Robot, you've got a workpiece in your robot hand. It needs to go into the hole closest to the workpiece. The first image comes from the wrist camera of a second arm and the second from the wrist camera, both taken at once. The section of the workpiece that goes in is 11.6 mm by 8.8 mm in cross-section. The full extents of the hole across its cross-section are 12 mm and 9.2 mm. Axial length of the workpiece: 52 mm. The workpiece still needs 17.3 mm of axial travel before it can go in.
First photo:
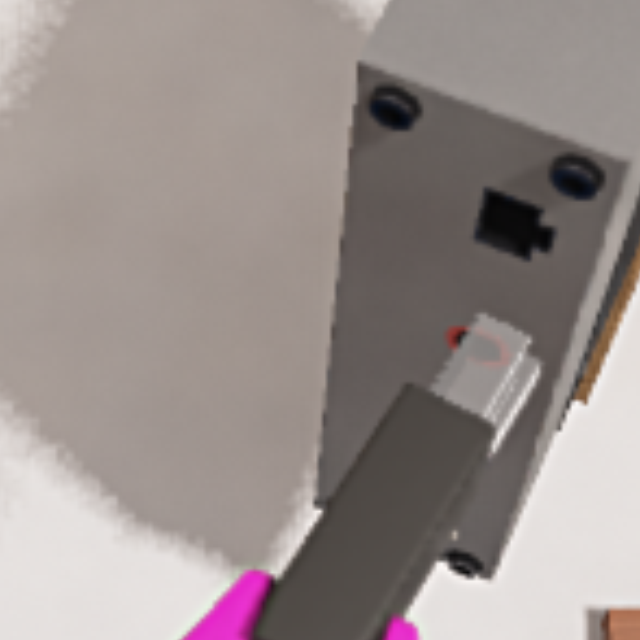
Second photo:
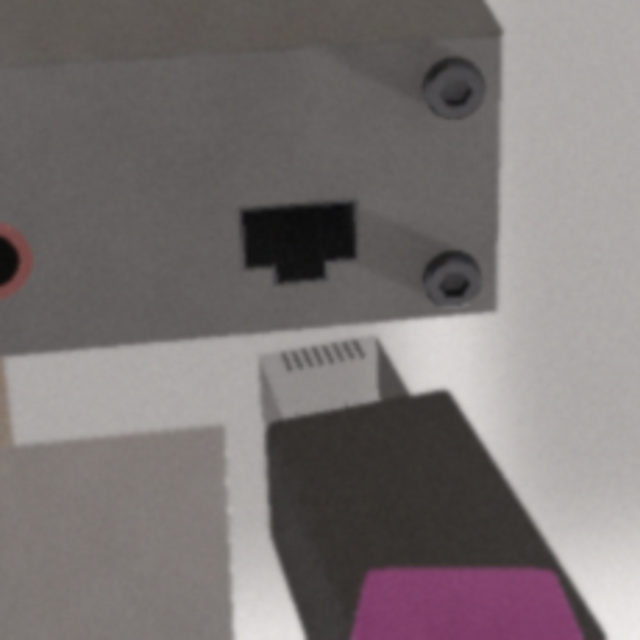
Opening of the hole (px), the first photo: (507, 224)
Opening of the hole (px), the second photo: (299, 235)
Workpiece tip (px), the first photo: (497, 351)

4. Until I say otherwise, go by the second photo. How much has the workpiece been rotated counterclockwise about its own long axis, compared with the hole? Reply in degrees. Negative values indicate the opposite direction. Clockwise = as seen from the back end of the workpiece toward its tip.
0
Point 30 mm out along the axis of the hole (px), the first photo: (415, 422)
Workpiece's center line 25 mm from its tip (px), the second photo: (394, 533)

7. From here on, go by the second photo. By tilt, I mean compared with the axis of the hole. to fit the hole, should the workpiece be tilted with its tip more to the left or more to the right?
right

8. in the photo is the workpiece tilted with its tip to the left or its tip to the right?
left
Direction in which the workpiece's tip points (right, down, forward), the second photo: [-0.29, -0.23, 0.93]

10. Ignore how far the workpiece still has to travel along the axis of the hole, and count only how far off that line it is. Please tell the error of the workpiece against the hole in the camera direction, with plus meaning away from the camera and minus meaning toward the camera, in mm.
+5 mm

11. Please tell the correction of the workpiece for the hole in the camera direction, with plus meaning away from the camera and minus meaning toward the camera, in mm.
-5 mm
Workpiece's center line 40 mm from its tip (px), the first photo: (341, 603)
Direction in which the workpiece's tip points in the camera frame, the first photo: [0.50, -0.68, 0.54]
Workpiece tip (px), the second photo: (318, 374)

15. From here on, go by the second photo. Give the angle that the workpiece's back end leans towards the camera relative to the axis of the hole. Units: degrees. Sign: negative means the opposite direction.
4

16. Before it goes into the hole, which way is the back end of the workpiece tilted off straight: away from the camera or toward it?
The back end is tilted 4° toward the camera.
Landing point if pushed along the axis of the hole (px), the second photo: (303, 277)
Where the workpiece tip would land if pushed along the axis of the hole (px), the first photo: (547, 239)
